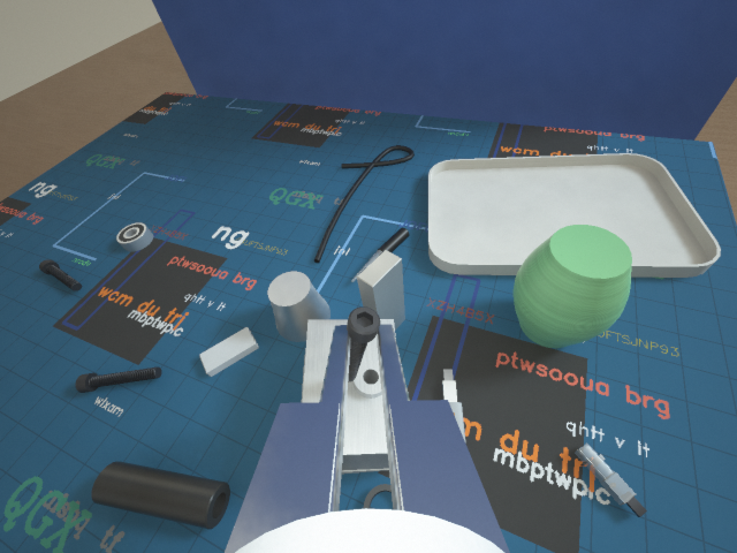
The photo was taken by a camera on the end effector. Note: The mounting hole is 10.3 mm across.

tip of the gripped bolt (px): (348, 374)
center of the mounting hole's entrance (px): (370, 376)
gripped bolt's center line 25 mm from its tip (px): (353, 357)
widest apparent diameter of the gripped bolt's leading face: 15 px
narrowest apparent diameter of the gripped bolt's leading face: 15 px
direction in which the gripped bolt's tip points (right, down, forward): [-0.16, 0.61, 0.78]
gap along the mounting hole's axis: 6.5 mm
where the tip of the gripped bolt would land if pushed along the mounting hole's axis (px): (348, 379)
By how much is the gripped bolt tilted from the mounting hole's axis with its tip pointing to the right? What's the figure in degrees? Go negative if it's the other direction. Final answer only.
-5
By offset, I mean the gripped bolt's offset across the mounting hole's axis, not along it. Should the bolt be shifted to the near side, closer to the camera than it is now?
No
